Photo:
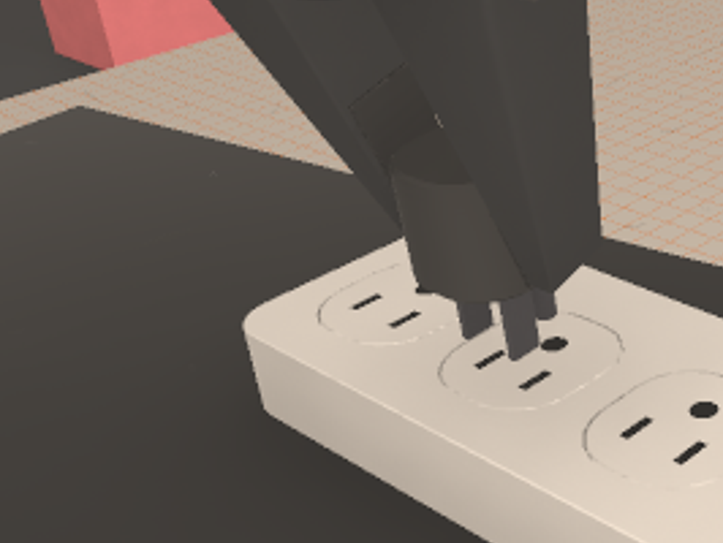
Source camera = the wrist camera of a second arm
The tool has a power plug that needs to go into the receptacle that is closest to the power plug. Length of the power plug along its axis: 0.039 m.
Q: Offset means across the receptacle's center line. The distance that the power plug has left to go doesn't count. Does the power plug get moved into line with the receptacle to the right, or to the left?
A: right
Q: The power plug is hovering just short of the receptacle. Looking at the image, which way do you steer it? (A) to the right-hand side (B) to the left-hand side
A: A
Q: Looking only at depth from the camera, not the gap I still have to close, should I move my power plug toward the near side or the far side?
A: Toward the far side.
